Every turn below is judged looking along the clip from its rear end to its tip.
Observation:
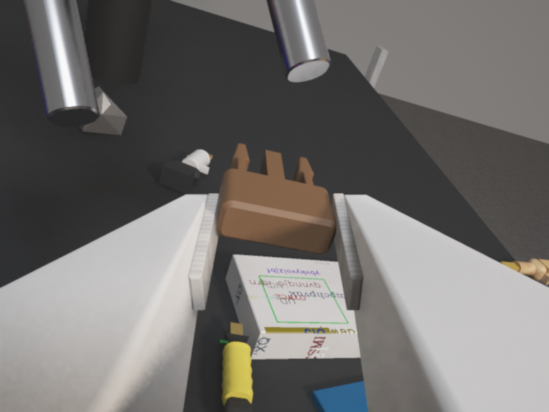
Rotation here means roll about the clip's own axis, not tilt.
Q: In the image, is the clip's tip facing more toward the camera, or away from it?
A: Away
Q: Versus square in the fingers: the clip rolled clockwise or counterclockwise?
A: Clockwise
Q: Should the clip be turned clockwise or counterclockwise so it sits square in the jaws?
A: Counterclockwise
